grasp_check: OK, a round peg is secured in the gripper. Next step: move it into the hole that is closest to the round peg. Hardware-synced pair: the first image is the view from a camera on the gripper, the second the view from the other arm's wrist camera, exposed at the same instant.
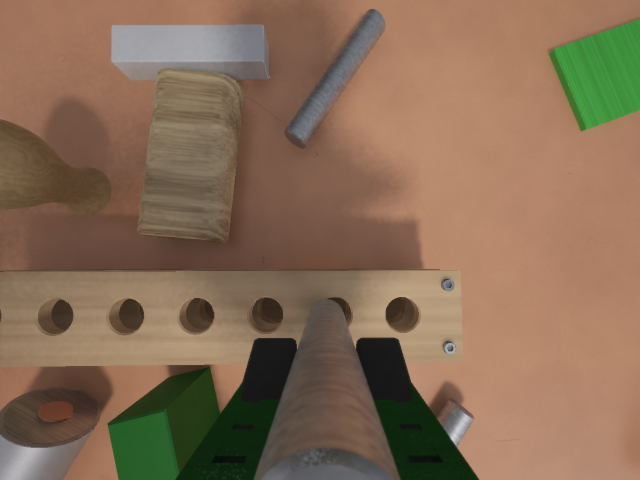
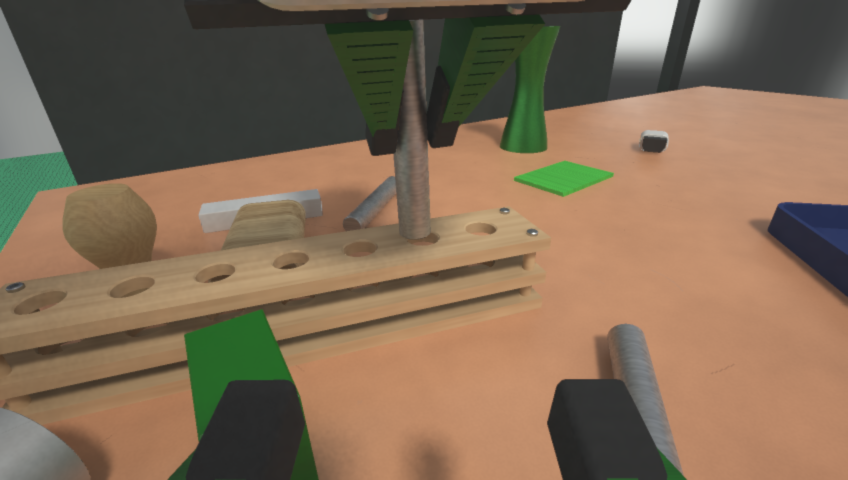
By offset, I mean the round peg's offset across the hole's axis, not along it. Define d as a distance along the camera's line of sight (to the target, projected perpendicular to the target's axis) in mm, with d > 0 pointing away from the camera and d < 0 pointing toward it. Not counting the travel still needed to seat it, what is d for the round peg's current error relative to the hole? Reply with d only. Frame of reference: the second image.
-1
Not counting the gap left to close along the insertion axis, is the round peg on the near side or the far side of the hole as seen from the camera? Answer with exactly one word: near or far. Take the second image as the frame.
near
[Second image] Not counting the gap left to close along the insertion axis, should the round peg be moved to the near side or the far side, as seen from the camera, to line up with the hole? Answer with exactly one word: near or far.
far
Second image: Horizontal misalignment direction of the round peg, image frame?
left
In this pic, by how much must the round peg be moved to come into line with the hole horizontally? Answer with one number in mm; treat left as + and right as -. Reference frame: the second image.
-3 mm
